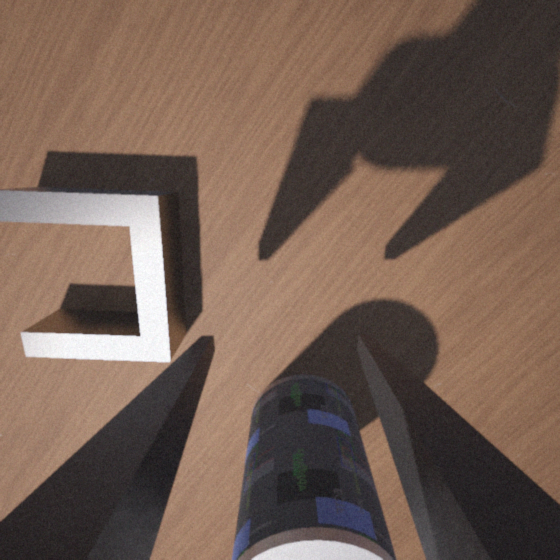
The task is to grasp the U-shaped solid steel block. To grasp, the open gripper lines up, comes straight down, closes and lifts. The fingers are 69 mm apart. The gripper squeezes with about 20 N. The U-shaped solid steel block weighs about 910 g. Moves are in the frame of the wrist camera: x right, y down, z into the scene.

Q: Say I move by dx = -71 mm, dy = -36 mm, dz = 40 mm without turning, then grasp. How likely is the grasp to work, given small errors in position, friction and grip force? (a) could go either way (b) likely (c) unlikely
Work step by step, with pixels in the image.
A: Open fingertips: (109, 270) and (223, 269)
Their height above the table: 8 mm
Way in: clear.
The fingers overlap it by 26 mm from their tips.
Width at the pads: 15 mm
Once gripped, the pads press on it head-on.
Weight: about 910 g
Center of mass: (118, 273), 25 mm horizontally from the middle of where it's gripped
The pads can hold that.
Answer: b
